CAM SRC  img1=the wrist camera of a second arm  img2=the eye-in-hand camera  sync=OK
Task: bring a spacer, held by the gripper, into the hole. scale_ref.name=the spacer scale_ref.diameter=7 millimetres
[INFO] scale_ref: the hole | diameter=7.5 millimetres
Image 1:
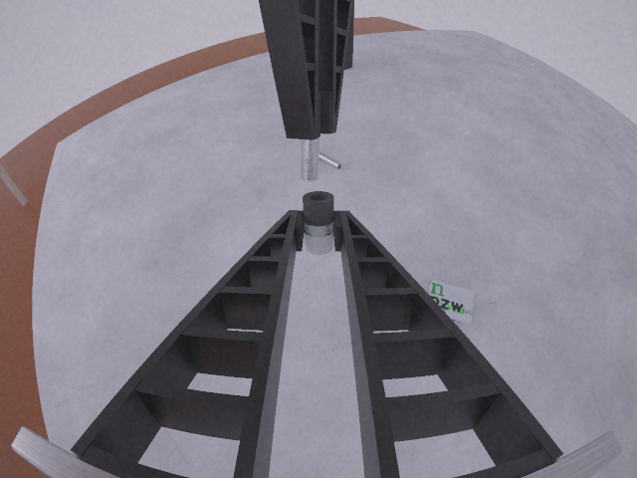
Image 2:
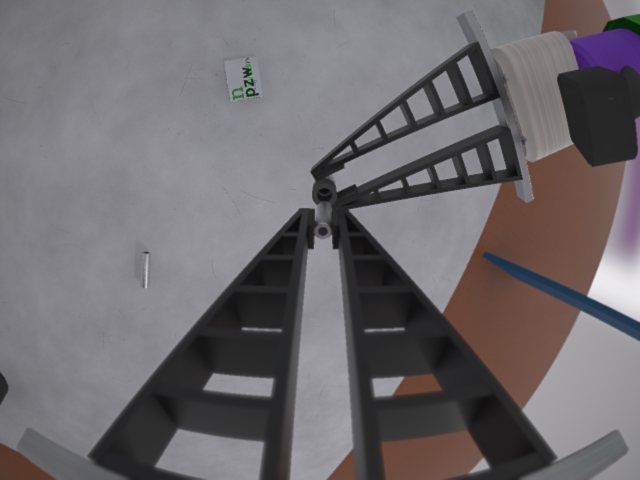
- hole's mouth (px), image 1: [318, 196]
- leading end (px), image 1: [309, 177]
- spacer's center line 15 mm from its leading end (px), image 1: [310, 140]
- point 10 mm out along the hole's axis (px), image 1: [318, 172]
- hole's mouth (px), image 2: [324, 195]
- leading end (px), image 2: [324, 208]
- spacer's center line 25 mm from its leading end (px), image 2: [323, 228]
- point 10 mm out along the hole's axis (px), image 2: [324, 202]
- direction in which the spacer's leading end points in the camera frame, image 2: [0.04, -0.42, 0.91]
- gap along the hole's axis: 7.4 mm
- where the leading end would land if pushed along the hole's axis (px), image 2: [324, 203]
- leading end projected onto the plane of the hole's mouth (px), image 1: [309, 195]
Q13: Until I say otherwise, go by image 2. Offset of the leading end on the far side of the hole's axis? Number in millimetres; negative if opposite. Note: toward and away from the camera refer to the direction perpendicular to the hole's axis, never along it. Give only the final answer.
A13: +4.0
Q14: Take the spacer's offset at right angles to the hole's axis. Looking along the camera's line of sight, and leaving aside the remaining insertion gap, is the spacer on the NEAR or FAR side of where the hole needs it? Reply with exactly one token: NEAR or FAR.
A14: FAR
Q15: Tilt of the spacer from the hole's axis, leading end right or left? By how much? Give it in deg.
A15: right, 1°
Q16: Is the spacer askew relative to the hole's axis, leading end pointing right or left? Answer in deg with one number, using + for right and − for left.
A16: +1
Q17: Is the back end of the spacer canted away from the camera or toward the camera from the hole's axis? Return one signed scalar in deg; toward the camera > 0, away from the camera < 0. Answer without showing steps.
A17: +2
